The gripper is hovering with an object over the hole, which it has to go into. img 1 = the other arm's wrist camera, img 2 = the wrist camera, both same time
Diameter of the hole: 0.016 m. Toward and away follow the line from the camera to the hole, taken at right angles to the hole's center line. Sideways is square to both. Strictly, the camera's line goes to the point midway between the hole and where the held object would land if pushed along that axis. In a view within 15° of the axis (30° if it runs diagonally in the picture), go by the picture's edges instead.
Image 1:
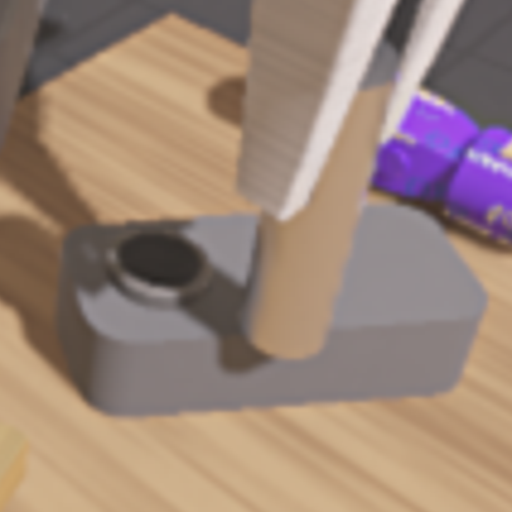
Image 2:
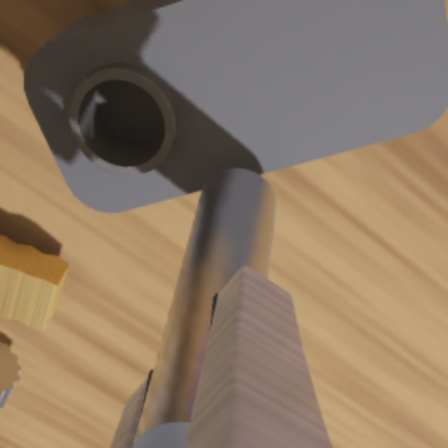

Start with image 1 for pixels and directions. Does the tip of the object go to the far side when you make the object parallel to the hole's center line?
no
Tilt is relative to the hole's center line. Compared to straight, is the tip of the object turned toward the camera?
No
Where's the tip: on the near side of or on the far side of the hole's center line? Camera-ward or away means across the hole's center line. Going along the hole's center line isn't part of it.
near side
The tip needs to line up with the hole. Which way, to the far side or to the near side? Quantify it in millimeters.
11 mm to the far side
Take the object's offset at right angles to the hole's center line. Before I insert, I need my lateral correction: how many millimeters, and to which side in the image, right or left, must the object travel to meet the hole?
23 mm, left
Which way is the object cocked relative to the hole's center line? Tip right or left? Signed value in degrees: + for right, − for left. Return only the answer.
1
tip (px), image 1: [283, 324]
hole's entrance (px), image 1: [159, 259]
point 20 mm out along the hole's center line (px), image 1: [171, 179]
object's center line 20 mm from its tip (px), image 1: [300, 250]
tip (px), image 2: [238, 203]
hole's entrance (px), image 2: [121, 125]
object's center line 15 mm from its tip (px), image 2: [229, 248]
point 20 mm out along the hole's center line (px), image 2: [97, 166]
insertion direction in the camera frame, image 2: [0.04, -0.60, 0.80]
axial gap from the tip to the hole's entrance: 1 mm
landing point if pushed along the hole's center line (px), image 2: [238, 201]
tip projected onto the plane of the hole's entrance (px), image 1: [282, 328]
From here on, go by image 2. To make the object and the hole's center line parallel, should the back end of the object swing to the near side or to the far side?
near side
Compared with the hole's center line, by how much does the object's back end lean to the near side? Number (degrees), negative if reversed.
-7
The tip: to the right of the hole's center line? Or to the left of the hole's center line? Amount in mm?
25 mm right
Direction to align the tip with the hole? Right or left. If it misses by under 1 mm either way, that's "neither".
left
